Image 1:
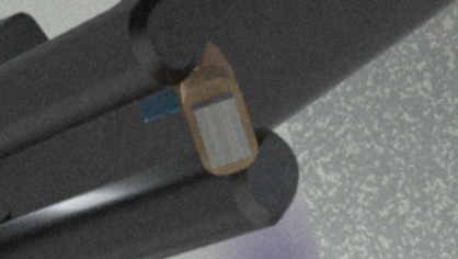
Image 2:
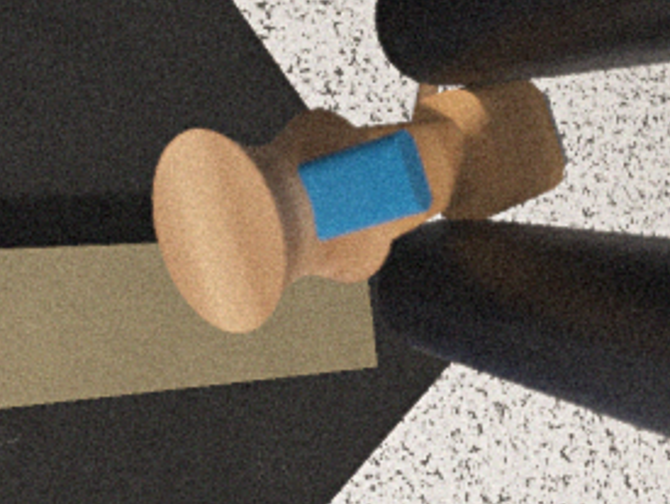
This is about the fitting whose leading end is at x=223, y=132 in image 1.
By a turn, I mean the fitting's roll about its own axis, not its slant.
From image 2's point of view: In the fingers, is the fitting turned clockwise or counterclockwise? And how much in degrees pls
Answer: 15° counterclockwise
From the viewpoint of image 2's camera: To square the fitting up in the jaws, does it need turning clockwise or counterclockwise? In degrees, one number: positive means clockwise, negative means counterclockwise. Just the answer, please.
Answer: +15
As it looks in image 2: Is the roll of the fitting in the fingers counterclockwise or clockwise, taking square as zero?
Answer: Counterclockwise
